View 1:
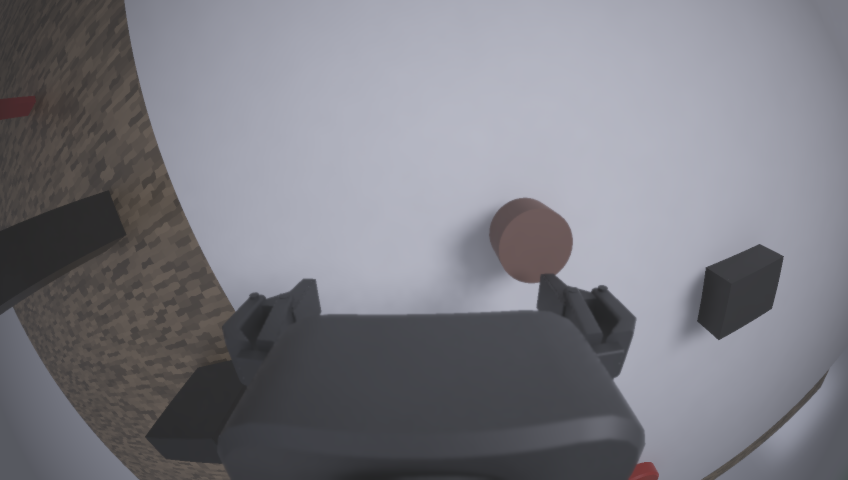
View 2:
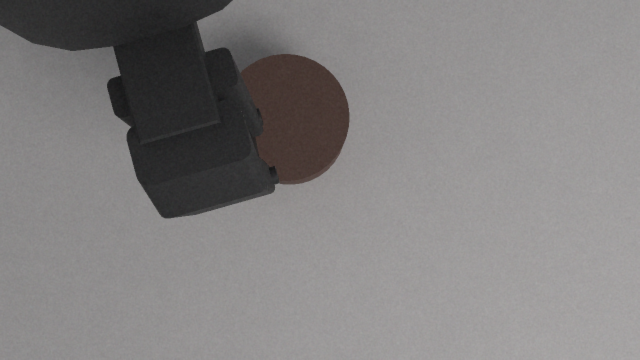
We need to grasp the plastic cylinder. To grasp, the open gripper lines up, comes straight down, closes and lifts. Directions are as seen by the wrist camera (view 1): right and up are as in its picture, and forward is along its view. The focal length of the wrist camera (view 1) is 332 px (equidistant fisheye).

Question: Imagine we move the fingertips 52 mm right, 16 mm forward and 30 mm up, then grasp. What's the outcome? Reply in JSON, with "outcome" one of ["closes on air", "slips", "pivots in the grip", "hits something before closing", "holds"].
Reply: {"outcome": "holds"}

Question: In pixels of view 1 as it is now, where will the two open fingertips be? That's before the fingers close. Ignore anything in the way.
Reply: (425, 234) and (611, 230)

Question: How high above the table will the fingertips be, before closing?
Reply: 15 mm
